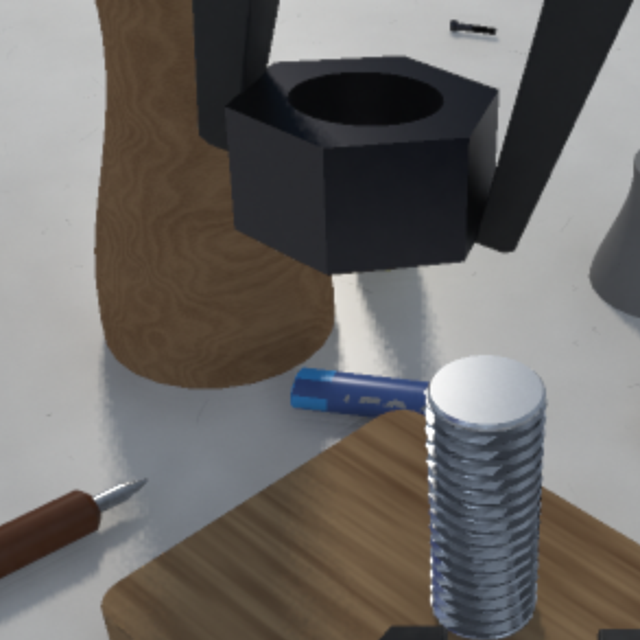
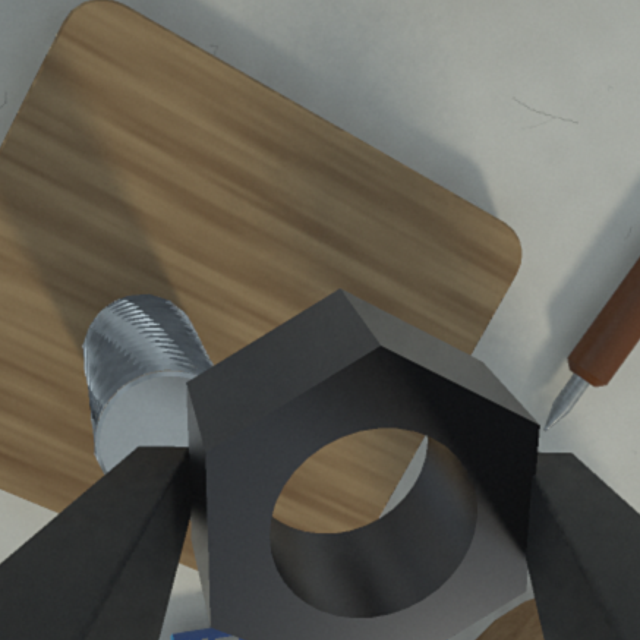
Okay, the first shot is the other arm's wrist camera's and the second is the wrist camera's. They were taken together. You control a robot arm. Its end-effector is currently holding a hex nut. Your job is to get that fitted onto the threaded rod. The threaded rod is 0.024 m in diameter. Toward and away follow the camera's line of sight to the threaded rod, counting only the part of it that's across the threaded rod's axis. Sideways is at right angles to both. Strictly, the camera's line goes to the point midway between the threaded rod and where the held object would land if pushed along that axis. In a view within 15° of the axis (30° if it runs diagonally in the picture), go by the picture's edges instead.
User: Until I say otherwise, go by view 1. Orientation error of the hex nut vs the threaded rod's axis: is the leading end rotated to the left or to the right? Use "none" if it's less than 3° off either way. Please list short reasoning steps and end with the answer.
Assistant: Leading end at (367, 219)
20 mm back along its center line: (366, 100)
If it were straight, that would be at (361, 105)
The difference has a component of 4.5 px to the right
At about 6.37 px/mm, that's 4.5 / 6.37 = 0.7 mm
Its tail end leans asin(0.7 / 20) = 2° that way, so its leading end points to the left
Answer: none

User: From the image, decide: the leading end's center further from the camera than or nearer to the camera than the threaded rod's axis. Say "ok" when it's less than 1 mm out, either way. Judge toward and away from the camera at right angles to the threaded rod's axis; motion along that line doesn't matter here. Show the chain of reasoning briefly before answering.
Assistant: View 1: leading end at (367, 219), threaded rod at (486, 388)
View 2: leading end at (336, 450), threaded rod at (168, 441)
Let g be the gap along the axis, d the offset away from view 1's camera, and s the offset to the right in view 1
s ≈ -20.6 mm
In view 1 it looks 27.9 mm out along the axis: 0.8 g + 0.6 d + 0.03 s = 27.9
In view 2 it looks 7.4 mm out along the axis: 0.33 g + 0.94 d + 0.03 s = 7.4
Solving: g = 39.7 mm, d = -5.4 mm
Answer: Nearer

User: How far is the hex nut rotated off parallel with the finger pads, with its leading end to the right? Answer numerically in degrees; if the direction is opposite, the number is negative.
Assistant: 14

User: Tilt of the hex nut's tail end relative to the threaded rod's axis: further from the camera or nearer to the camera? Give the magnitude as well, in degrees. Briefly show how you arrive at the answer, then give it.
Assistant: Leading end at (367, 219)
20 mm back along its center line: (366, 100)
If it were straight, that would be at (361, 105)
The difference has a component of 5.9 px further from the camera
At about 2.87 px/mm, that's 5.9 / 2.87 = 2.1 mm
Its tail end leans asin(2.1 / 20) = 6° that way, so its leading end points nearer to the camera
Answer: Further, 6°
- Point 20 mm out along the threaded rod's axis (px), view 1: (487, 300)
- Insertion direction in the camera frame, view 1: [-0.02, 0.73, 0.69]
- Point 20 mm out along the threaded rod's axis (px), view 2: (181, 485)
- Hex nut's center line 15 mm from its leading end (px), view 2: (364, 504)
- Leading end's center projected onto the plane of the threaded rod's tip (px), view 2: (280, 368)
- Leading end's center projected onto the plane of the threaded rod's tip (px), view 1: (378, 408)

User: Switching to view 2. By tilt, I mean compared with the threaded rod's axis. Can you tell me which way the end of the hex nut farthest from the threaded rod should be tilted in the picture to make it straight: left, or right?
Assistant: Right

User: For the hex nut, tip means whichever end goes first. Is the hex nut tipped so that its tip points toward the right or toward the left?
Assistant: Its tip points toward the right.
